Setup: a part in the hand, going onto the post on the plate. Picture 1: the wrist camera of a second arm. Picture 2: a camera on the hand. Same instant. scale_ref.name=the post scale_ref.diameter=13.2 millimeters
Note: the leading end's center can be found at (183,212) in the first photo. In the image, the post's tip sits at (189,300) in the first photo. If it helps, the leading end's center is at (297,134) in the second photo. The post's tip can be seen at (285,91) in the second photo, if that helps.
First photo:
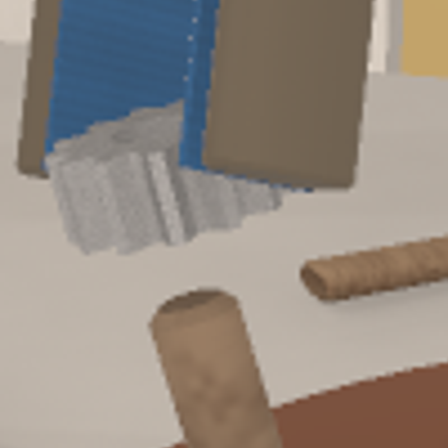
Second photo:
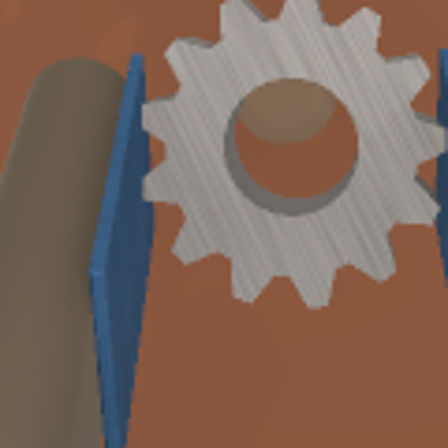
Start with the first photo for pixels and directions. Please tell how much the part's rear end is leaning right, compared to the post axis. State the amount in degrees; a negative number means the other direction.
2

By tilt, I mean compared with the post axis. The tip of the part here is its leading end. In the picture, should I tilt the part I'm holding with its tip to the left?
No

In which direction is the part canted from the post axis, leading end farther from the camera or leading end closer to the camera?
Farther

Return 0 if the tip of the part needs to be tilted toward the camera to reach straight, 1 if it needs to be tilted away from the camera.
0

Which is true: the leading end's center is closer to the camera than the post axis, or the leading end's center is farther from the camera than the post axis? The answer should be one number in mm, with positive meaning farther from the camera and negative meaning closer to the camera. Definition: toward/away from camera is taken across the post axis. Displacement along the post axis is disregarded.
3.5

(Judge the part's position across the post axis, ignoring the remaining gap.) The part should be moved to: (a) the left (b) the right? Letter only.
a

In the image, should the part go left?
Yes
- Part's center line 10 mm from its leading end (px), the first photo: (165,145)
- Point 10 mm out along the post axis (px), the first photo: (169,233)
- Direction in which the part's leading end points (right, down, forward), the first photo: [0.22, 0.92, 0.34]
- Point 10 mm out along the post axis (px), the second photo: (284,96)
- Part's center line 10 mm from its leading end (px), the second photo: (292,143)
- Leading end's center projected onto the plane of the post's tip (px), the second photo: (296,126)
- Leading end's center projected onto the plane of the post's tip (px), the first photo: (206,288)

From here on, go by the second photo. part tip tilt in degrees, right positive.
3

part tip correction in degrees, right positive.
-3
